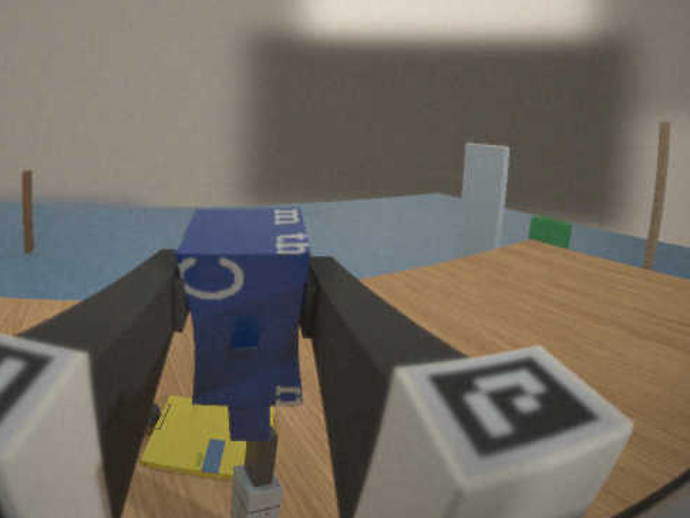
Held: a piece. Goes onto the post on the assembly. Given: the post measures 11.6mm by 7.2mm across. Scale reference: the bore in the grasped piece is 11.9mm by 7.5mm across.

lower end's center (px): (250, 423)
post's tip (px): (262, 428)
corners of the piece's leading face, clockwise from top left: (233, 406), (270, 406), (270, 442), (229, 441)
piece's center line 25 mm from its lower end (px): (249, 368)
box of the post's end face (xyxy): [247, 417, 278, 440]
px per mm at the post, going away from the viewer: 1.7
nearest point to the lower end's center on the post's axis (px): (265, 399)
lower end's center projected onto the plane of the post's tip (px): (248, 453)
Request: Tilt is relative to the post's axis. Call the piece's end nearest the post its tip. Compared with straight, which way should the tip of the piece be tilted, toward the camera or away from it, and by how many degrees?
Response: Toward the camera, 7°
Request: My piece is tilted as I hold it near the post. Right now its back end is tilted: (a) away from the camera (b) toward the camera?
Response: b
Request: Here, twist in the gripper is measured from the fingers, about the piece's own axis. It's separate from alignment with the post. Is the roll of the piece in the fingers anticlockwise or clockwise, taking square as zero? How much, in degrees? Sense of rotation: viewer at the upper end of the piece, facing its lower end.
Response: 1° clockwise
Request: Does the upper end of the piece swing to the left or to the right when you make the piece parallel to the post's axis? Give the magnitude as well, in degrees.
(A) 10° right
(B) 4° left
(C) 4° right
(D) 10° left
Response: C
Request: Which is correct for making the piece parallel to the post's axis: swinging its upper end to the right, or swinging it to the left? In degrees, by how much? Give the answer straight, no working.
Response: 4° right
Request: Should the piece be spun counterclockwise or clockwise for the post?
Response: Counterclockwise
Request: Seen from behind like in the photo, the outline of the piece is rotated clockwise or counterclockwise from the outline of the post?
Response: clockwise
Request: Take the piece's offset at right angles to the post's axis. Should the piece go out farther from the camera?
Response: Yes
